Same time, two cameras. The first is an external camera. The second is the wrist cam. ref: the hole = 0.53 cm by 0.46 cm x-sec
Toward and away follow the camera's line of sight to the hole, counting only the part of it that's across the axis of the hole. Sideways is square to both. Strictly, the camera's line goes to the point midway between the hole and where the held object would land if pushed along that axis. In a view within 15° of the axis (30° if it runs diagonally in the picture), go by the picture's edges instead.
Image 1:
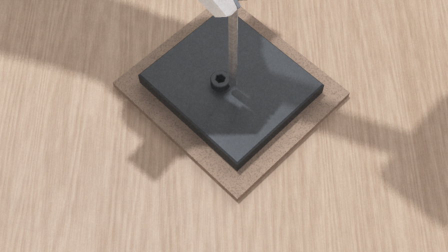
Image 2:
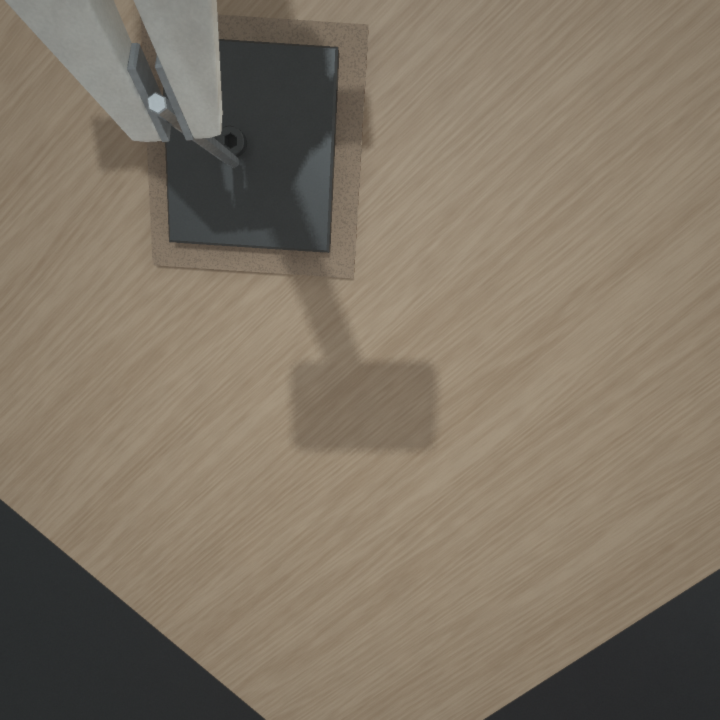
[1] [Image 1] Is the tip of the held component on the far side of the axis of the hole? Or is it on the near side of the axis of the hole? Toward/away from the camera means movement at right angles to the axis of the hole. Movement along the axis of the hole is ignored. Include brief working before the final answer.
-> Image 1: tip at [232, 83], hole at [220, 78]
Image 2: tip at [233, 162], hole at [230, 140]
Let g be the gap along the axis, d the offset away from image 1's camera, and s the offset to the right in image 1
s ≈ 6.6 mm
In image 1 it looks -2.9 mm out along the axis: 0.53 g + 0.85 d - 0.02 s = -2.9
In image 2 it looks 6.1 mm across the axis (down is positive): -0.95 d + 0.31 s = 6.1
Solving: g = 1.6 mm, d = -4.3 mm
Answer: near side
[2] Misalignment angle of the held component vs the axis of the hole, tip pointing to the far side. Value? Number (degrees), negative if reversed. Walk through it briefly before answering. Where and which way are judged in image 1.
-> Tip at [232, 83]
50 mm back along its center line: [233, 19]
If it were straight, that would be at [233, 25]
The difference has a component of 5.6 px to the far side
At about 1.8 px/mm, that's 5.6 / 1.8 = 3.1 mm
Its back end leans asin(3.1 / 50) = 4° that way, so its tip points to the near side
Answer: -4
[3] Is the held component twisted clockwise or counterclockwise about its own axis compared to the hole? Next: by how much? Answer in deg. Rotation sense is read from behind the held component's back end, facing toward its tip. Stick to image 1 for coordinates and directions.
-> counterclockwise, 7°
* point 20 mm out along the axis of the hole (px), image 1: [219, 56]
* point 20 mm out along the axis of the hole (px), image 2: [213, 130]
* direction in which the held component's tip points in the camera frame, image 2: [-0.03, -0.22, 0.97]
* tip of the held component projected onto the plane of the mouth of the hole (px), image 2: [234, 162]
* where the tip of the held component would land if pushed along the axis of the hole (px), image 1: [232, 85]
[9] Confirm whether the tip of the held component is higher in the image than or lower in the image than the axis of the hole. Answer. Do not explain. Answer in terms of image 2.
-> lower
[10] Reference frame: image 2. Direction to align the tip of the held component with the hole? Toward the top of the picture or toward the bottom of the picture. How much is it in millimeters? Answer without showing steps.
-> up, 6.3 mm
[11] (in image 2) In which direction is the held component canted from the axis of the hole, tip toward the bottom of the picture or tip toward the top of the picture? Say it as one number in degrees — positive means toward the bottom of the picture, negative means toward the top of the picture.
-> 3
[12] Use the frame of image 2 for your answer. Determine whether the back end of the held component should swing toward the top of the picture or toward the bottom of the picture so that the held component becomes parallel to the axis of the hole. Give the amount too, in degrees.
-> down, 3°
